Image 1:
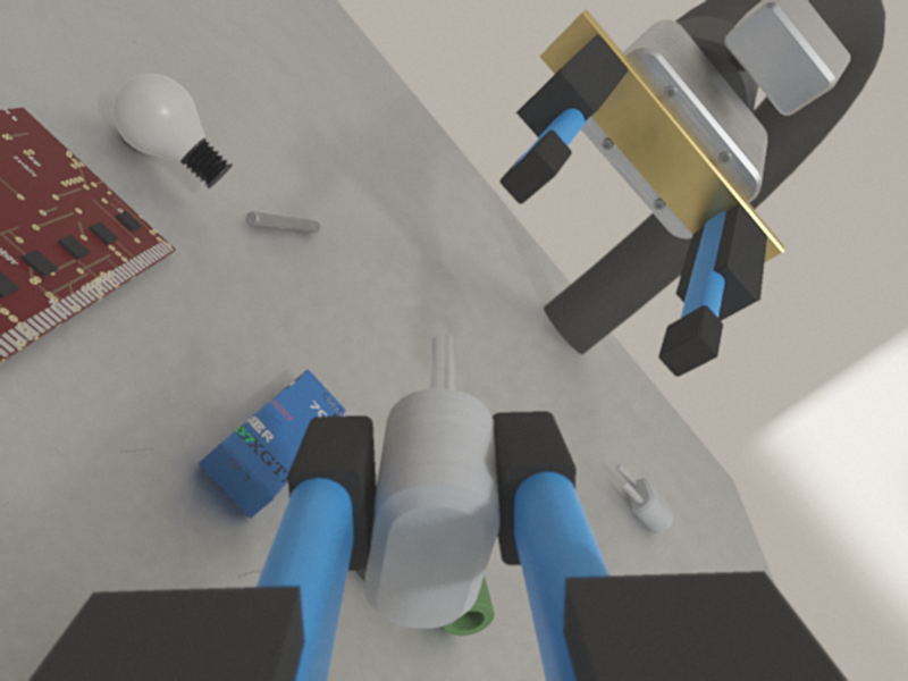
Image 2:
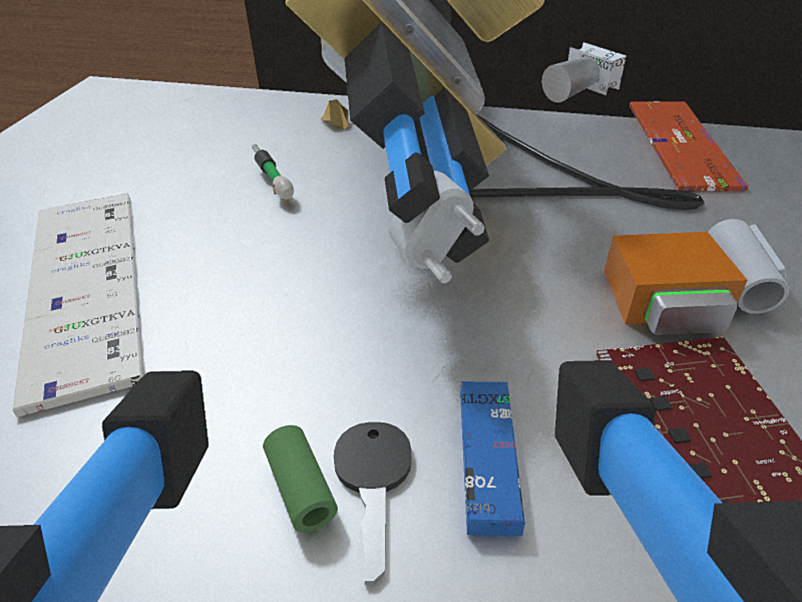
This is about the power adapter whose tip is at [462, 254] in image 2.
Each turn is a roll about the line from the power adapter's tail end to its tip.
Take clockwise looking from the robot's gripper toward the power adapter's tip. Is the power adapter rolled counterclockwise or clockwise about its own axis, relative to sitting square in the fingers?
Clockwise
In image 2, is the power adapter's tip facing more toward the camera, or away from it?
Toward
